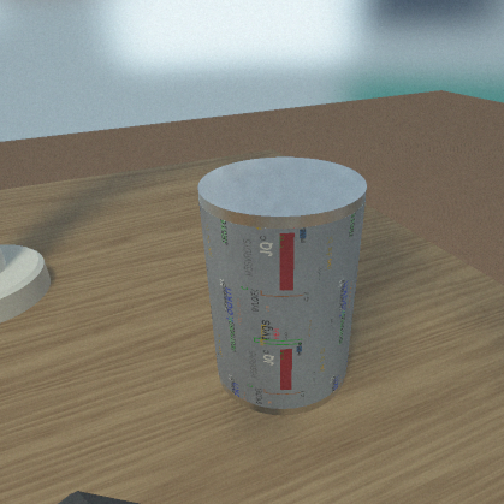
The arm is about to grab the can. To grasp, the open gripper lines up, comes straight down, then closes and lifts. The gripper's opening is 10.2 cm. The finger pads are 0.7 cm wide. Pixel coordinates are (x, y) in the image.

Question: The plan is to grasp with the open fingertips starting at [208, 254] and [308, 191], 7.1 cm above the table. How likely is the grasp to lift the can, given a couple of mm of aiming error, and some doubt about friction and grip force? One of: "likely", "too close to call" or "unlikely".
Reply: unlikely
